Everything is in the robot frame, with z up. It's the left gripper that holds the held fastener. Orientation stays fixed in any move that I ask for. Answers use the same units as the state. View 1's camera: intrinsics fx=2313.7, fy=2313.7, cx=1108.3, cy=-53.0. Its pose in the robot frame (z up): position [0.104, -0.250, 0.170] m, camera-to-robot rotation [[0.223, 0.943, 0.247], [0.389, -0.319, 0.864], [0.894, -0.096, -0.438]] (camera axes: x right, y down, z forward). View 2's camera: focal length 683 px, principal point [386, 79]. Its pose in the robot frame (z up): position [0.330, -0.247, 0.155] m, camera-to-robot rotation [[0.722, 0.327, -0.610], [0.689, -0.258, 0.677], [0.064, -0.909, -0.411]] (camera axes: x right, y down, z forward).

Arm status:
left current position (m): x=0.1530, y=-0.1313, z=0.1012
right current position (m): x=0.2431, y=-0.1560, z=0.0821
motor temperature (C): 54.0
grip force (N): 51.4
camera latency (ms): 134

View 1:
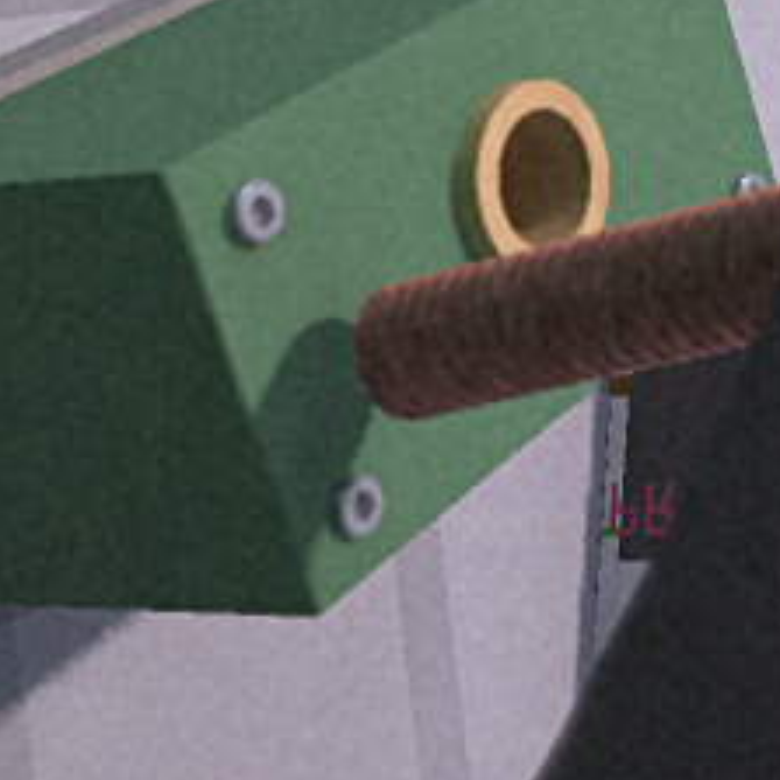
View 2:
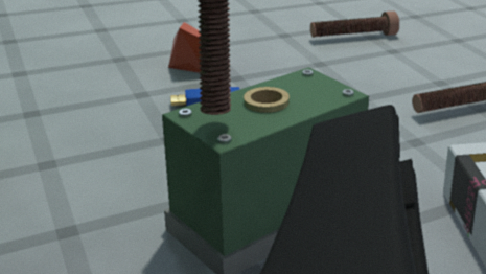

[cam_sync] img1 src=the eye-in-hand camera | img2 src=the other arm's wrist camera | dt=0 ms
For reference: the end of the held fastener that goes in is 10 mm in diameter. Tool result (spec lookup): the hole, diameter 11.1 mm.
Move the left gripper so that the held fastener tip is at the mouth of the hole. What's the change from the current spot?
x=-0.0033, y=0.0228, z=-0.0032

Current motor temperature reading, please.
54.0 C
